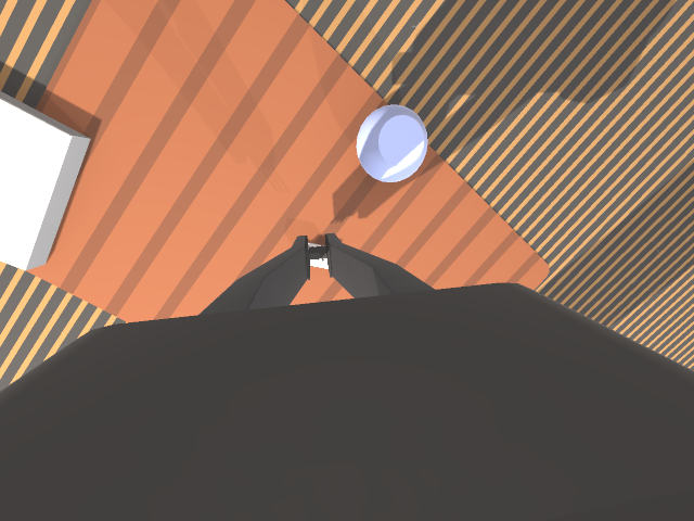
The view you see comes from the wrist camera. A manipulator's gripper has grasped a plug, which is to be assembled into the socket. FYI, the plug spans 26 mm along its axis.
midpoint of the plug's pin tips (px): [317, 246]
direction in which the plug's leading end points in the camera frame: [-0.12, -0.28, 0.95]

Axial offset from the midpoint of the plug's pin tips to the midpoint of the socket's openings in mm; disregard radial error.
Can't tell exactly from this far: probably 0 to 14 mm. A closer look would settle it.
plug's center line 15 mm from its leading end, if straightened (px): [317, 252]
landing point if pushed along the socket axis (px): [317, 244]

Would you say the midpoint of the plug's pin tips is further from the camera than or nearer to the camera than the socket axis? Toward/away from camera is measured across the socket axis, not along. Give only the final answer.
nearer

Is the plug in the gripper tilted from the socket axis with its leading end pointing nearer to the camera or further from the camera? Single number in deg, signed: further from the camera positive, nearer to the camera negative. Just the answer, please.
1

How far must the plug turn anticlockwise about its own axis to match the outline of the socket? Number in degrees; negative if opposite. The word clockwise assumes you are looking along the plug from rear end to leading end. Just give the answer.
-17
